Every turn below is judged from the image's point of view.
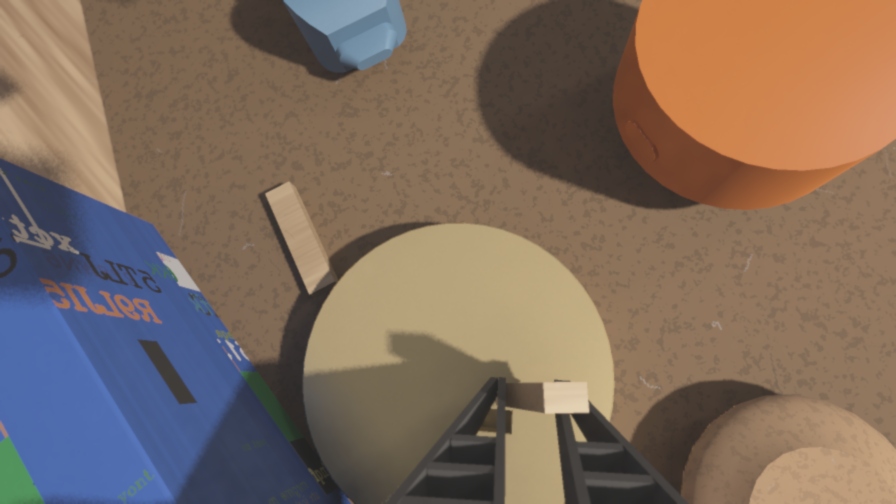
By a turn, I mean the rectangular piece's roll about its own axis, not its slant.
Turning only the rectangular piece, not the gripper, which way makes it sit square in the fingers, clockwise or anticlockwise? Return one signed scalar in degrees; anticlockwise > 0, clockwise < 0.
-4
